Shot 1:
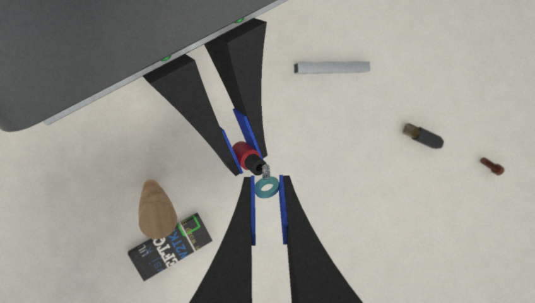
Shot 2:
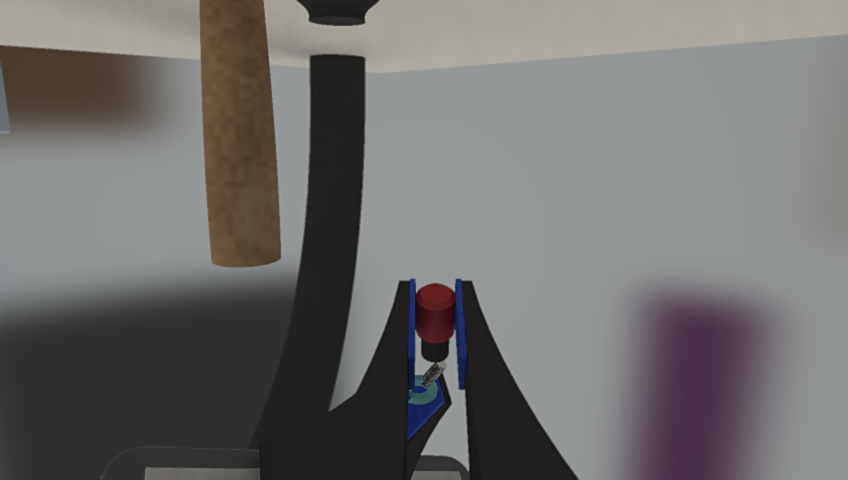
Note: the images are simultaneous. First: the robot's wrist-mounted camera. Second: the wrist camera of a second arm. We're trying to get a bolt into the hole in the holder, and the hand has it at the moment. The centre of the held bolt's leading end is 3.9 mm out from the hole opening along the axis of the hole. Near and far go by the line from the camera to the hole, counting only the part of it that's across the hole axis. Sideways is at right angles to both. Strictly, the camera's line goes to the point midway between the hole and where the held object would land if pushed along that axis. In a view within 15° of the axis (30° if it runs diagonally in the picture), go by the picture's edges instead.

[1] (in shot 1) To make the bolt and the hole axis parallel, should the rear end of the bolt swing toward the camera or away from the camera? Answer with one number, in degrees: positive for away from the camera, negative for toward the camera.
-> 10
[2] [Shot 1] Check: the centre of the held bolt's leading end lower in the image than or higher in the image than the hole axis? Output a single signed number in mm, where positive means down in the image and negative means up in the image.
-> -2
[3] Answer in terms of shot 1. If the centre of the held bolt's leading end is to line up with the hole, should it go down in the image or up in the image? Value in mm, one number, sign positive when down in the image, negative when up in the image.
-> 2
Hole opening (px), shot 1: (259, 167)
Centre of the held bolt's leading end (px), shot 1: (266, 167)
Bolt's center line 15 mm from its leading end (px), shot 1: (267, 188)
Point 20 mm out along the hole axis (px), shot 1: (280, 185)
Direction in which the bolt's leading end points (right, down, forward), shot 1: [-0.04, -0.62, 0.79]
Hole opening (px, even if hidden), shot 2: (434, 352)
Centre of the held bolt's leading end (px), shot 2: (441, 363)
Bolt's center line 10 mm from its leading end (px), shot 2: (425, 381)
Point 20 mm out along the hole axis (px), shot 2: (434, 395)
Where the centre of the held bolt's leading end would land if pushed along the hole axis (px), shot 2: (441, 354)
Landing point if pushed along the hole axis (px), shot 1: (262, 164)
